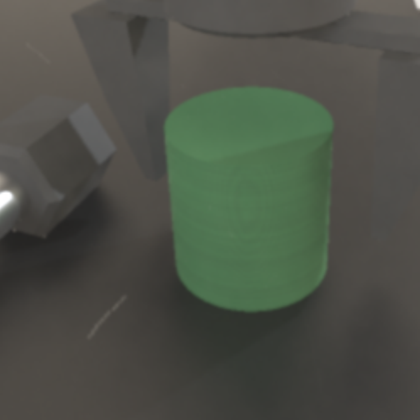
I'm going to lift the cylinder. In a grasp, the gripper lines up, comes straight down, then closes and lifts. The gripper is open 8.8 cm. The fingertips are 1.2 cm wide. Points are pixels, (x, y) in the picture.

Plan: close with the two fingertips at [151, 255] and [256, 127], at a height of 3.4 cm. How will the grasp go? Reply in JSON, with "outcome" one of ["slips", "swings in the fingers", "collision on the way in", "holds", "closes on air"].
{"outcome": "holds"}
